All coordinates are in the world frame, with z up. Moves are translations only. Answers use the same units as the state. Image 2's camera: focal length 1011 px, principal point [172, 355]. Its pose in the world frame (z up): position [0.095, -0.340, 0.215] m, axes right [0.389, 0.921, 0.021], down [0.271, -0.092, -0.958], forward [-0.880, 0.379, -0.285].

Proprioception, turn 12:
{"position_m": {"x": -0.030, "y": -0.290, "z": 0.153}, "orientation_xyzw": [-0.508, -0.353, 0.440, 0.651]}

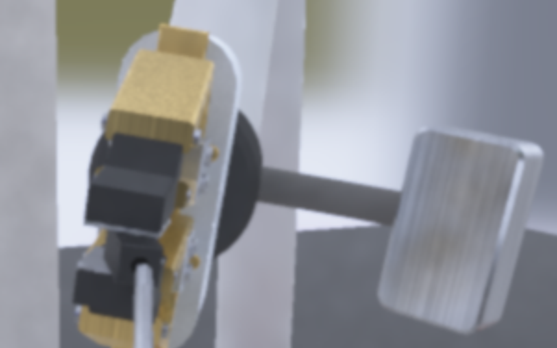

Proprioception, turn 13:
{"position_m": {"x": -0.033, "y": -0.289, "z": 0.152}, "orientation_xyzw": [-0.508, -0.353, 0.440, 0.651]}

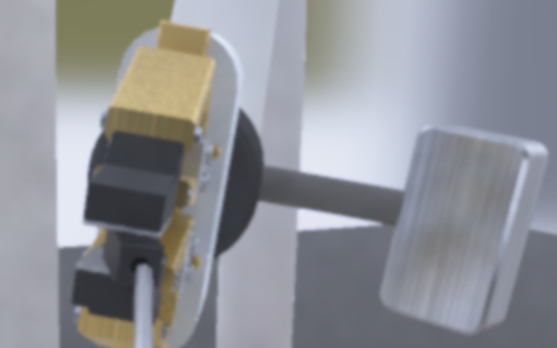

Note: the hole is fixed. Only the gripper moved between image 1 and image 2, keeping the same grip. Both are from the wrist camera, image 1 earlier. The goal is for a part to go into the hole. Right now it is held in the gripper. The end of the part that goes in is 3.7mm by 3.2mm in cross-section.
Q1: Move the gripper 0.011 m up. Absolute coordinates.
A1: {"x": -0.033, "y": -0.289, "z": 0.163}
